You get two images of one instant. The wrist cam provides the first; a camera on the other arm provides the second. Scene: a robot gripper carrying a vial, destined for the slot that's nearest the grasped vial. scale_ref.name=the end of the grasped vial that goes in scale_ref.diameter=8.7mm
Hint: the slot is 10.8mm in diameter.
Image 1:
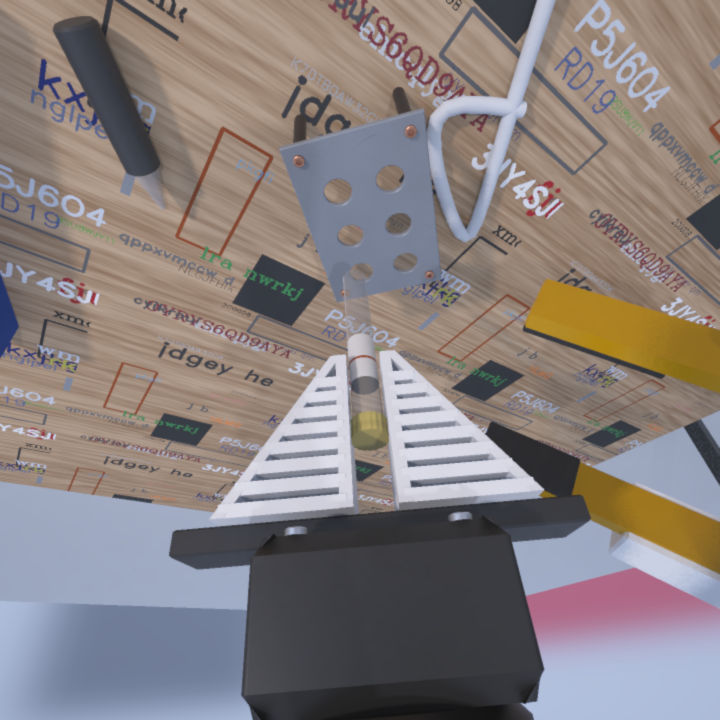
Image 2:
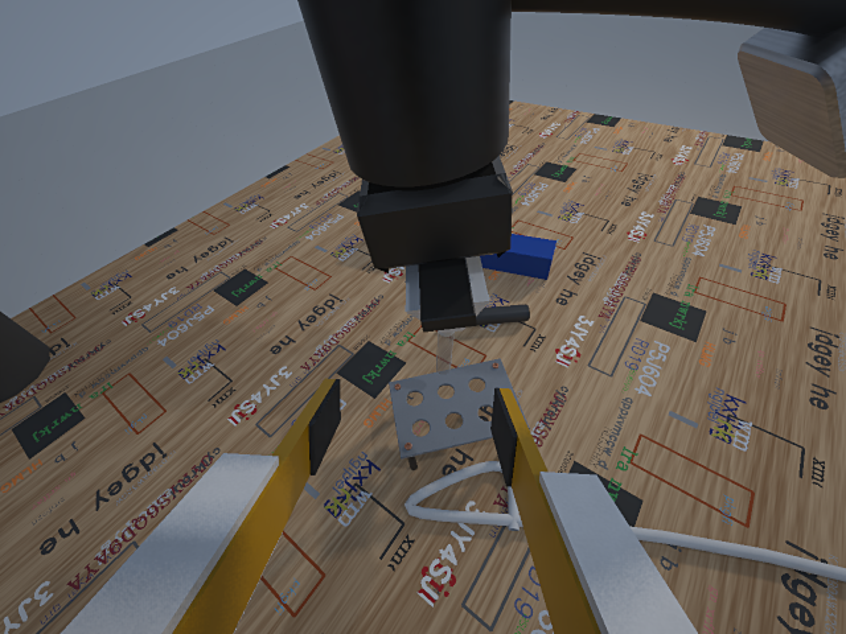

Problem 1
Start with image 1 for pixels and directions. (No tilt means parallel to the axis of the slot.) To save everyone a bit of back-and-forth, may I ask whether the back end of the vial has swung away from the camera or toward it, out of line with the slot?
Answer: Toward

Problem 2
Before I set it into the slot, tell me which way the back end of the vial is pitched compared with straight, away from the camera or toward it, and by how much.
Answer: Toward the camera by 5°
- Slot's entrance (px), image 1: (350, 236)
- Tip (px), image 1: (354, 277)
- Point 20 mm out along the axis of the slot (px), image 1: (353, 267)
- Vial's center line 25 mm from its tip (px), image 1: (358, 320)
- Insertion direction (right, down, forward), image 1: [-0.07, -0.78, 0.62]
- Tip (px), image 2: (443, 369)
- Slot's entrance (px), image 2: (445, 391)
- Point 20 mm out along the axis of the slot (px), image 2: (444, 374)
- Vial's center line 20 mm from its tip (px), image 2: (444, 349)
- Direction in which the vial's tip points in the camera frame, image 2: [0.00, 0.66, 0.75]
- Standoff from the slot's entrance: 25.2 mm
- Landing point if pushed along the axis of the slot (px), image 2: (444, 390)
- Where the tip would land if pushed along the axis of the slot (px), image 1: (350, 238)

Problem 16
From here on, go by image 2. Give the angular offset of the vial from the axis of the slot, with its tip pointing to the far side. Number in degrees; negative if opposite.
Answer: 0

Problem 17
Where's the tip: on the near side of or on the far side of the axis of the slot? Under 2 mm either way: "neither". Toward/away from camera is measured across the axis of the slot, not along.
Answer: neither
